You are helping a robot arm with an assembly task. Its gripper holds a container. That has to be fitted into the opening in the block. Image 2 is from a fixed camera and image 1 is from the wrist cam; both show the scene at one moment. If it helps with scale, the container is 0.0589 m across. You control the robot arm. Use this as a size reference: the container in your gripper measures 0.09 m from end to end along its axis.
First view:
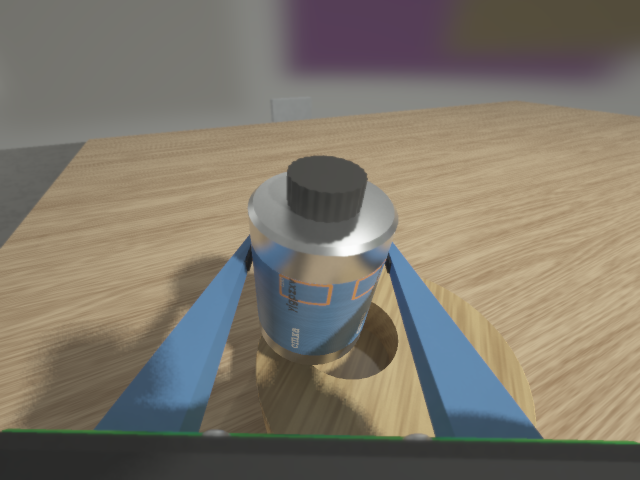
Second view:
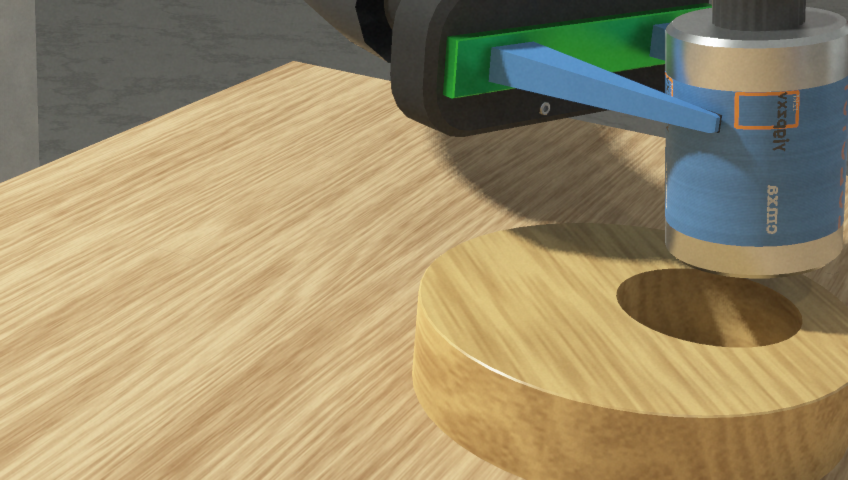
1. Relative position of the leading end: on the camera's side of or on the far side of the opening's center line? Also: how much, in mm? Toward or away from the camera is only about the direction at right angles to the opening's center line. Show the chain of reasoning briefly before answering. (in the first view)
The first view: leading end at (310, 316), opening at (346, 330)
The second view: leading end at (752, 248), opening at (708, 305)
Let g be the gap along the axis, d the offset away from the first view's camera, and s the offset to the right in the first view
s ≈ -21.7 mm
In the first view it looks 5.0 mm out along the axis: 0.62 g + 0.78 d + 0.08 s = 5.0
In the second view it looks 21.7 mm out along the axis: 0.92 g - 0.26 d - 0.3 s = 21.7
Solving: g = 15.5 mm, d = -3.7 mm
Final answer: 3.7 mm to the camera's side

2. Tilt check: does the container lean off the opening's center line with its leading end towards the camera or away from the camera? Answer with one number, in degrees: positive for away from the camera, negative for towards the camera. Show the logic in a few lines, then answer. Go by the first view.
Leading end at (310, 316)
50 mm back along its center line: (318, 253)
If it were straight, that would be at (310, 245)
The difference has a component of 6.6 px towards the camera
At about 1.26 px/mm, that's 6.6 / 1.26 = 5.2 mm
Its top leans asin(5.2 / 50) = 6° that way, so its leading end points away from the camera
Final answer: 6

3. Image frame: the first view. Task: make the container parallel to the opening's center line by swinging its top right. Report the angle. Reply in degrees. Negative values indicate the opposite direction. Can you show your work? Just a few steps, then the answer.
Leading end at (310, 316)
50 mm back along its center line: (318, 253)
If it were straight, that would be at (310, 245)
The difference has a component of 9.0 px right
At about 2.14 px/mm, that's 9.0 / 2.14 = 4.2 mm
Its top leans asin(4.2 / 50) = 5° that way, so its leading end points left
Final answer: -5

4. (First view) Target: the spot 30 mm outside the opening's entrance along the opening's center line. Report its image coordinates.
(350, 295)

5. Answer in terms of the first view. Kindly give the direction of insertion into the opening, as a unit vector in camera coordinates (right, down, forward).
[0.00, 0.82, 0.57]

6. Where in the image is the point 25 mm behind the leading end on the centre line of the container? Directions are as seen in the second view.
(754, 178)

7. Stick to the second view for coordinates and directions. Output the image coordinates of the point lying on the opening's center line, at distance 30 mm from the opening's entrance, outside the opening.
(722, 222)

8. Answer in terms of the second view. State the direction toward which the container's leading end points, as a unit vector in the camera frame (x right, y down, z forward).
[0.06, 0.94, 0.34]

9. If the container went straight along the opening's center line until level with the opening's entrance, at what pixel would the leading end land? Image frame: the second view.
(745, 289)

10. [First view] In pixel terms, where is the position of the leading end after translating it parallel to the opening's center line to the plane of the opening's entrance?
(311, 333)

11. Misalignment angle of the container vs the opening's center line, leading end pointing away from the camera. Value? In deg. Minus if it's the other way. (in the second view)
0
